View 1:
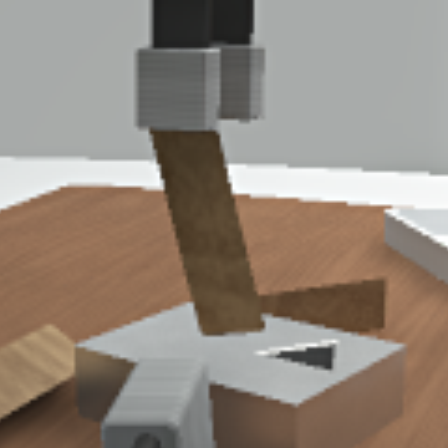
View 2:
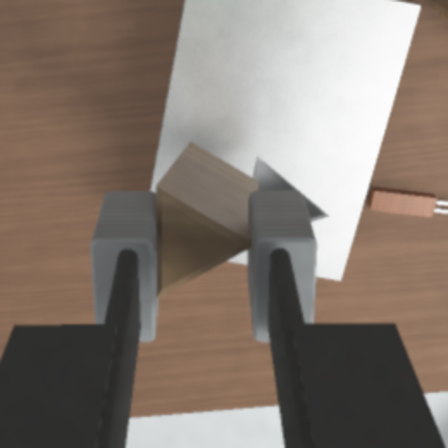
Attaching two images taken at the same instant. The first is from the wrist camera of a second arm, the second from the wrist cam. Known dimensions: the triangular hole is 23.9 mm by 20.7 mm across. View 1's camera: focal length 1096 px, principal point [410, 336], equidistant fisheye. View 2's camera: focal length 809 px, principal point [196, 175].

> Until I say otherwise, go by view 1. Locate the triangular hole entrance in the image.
[308, 354]

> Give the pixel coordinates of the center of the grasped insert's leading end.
[243, 328]

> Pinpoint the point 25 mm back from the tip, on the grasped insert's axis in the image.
[220, 238]

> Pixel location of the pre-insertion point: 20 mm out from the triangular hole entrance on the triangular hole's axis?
[309, 284]

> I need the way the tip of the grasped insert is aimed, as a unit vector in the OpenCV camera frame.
[0.19, 0.93, 0.31]

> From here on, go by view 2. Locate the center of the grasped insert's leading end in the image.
[213, 179]

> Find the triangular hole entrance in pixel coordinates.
[274, 206]

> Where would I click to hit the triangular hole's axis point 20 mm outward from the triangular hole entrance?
[281, 240]

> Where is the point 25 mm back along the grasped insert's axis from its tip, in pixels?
[206, 197]

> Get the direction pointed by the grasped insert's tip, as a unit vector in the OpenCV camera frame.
[0.08, -0.15, 0.98]

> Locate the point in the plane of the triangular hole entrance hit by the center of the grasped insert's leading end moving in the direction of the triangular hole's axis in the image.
[212, 164]

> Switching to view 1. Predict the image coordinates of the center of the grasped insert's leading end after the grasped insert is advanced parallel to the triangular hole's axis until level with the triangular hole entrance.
[243, 366]

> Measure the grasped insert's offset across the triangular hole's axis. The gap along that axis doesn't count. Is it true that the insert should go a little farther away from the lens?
Yes

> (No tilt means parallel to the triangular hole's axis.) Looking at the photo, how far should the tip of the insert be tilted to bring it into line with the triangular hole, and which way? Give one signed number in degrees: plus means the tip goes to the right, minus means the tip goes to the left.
-14°

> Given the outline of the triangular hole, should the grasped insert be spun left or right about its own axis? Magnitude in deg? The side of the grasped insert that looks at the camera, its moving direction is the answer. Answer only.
11° left

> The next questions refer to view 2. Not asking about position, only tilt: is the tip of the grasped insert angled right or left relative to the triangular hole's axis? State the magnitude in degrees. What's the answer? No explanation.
2° right

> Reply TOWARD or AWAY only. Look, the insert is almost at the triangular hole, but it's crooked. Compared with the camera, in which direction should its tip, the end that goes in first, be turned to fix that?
TOWARD

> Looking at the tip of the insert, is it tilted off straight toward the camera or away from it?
Away
